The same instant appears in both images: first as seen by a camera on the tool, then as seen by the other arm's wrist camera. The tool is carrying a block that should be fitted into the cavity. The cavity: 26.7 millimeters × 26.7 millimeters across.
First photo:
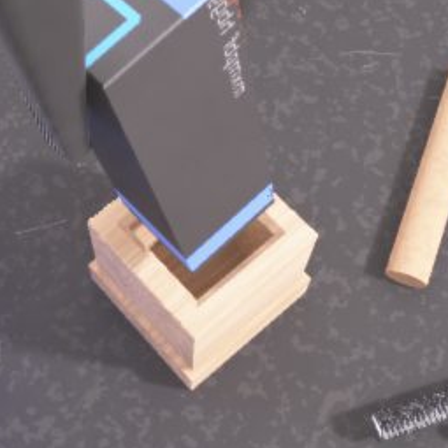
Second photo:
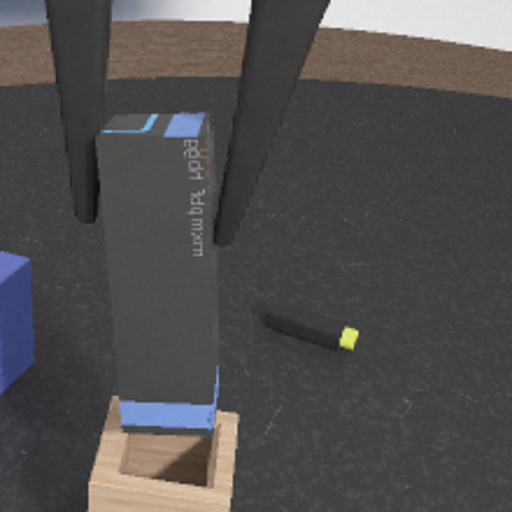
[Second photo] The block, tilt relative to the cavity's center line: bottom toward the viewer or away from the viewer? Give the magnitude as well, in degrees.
Toward, 7°
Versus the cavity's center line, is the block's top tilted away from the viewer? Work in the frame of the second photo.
Yes
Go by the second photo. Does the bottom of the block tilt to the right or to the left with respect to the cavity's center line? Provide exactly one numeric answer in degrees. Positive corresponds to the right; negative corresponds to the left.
7
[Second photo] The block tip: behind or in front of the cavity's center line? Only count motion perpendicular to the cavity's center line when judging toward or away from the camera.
Behind
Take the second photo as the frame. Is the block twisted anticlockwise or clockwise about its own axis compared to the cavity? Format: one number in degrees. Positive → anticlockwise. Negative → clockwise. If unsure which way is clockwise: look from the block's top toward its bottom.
0
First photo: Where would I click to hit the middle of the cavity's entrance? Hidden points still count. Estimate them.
[200, 227]
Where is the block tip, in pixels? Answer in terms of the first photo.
[197, 204]
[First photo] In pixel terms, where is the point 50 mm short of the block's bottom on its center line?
[158, 100]
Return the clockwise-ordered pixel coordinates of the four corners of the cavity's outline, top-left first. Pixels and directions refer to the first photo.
[127, 223], [203, 162], [275, 232], [196, 298]
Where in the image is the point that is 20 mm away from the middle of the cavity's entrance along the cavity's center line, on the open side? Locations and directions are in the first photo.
[202, 195]
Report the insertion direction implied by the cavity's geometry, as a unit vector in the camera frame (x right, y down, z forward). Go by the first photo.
[0.10, 0.41, 0.91]
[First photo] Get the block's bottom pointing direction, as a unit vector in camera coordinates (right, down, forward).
[0.27, 0.40, 0.88]
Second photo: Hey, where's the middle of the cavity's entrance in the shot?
[168, 445]
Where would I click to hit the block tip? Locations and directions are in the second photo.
[172, 411]
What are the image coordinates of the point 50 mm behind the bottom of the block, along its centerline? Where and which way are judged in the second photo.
[165, 253]
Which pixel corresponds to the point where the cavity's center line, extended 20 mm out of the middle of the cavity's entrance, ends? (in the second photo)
[174, 395]
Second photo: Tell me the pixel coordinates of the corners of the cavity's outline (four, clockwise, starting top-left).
[131, 411], [214, 424], [207, 483], [118, 469]
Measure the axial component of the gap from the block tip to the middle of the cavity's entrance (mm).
12.8 mm
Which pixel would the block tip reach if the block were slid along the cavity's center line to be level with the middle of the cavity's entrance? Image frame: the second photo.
[168, 442]
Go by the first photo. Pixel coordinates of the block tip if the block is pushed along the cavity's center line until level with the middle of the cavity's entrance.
[196, 224]
